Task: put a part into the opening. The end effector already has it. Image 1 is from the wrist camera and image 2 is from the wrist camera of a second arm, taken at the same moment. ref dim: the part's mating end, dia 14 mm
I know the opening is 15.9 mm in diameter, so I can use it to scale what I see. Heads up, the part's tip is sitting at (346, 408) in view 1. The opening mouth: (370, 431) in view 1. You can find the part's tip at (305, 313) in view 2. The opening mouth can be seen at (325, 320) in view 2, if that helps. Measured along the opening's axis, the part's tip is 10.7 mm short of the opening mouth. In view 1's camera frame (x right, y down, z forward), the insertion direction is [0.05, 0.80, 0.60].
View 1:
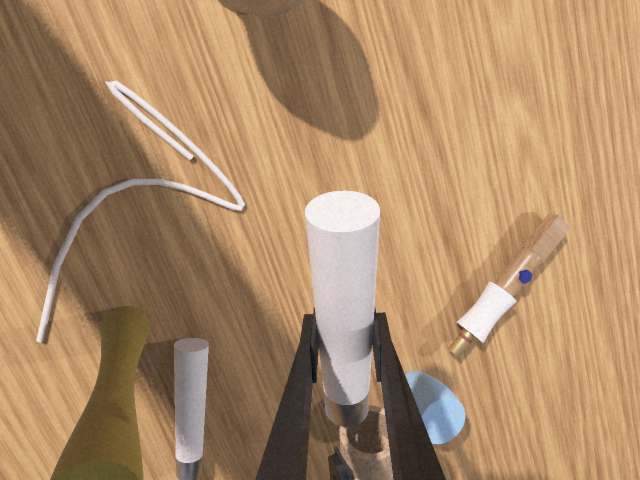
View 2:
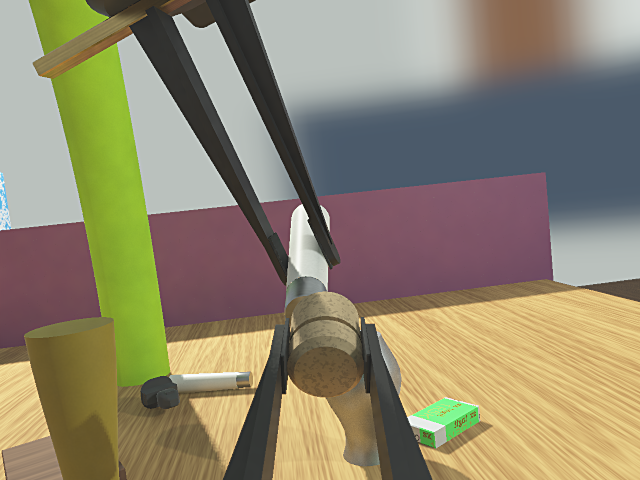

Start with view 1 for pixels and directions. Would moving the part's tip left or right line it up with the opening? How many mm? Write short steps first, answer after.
Tip at (346, 408), opening at (370, 431)
Gap along the axis ≈ 10.7 mm
Pushed straight in, it lands at (347, 428)
Its miss has a component of 22.8 px left
Scale that way ≈ 3.02 px/mm
Offset = 22.8 / 3.02 = 7.5 mm
=> 7.5 mm right
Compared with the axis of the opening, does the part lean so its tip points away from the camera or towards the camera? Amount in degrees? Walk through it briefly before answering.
If it were straight, the part would be seen about 36° from end-on
It's seen about 35° from end-on
Its rear end leans 36 - 35 = 1° towards the camera, so its tip points away from the camera
=> 1° away
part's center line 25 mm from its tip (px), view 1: (345, 357)
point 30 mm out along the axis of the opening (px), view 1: (371, 372)
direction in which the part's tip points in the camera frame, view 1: [0.04, 0.80, 0.60]
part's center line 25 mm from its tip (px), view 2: (307, 275)
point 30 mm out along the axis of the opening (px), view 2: (324, 273)
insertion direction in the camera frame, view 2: [0.00, 0.43, -0.90]
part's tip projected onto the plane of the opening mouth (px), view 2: (304, 332)
